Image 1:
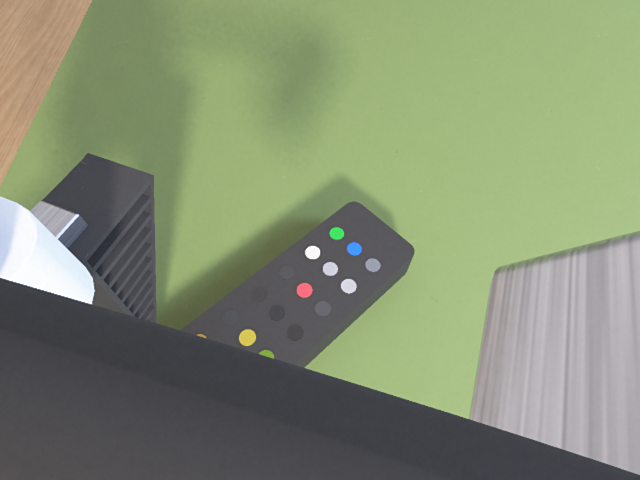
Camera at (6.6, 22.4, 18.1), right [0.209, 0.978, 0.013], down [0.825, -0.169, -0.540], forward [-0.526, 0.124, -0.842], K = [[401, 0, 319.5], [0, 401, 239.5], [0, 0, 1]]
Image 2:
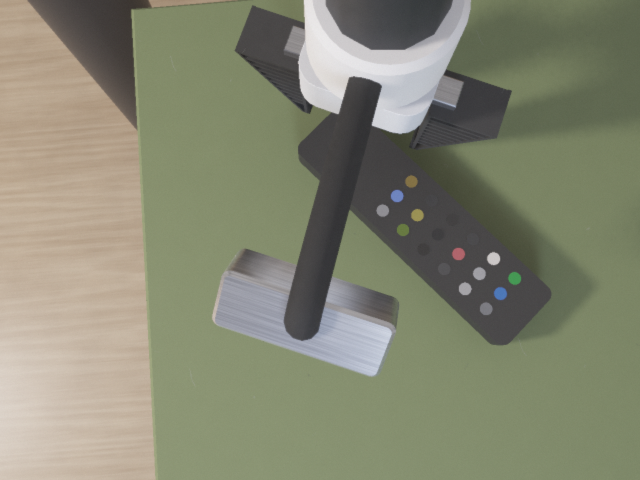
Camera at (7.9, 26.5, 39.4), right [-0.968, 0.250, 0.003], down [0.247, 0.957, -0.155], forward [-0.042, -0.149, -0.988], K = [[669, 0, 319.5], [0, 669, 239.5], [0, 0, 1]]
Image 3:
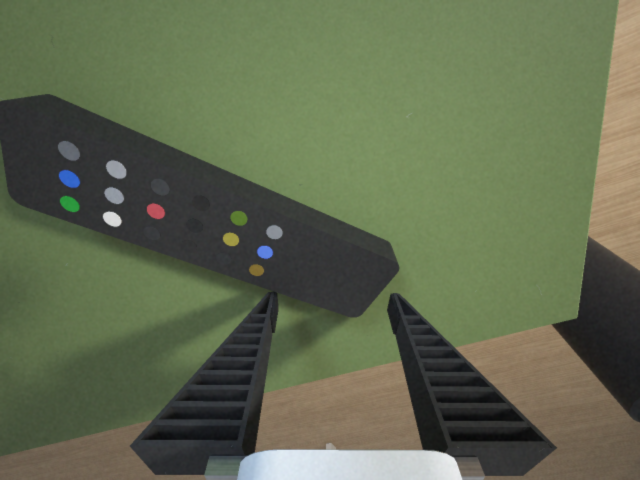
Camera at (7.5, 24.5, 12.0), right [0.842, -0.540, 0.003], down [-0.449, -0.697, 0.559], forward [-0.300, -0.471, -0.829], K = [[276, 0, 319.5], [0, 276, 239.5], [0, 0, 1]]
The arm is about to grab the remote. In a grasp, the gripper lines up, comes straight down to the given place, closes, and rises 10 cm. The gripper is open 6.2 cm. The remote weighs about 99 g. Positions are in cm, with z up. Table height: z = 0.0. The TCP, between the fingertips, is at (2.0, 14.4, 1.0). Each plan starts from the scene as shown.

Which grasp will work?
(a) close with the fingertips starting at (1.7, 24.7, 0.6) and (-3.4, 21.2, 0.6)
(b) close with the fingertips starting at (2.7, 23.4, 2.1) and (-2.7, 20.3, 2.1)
(a)
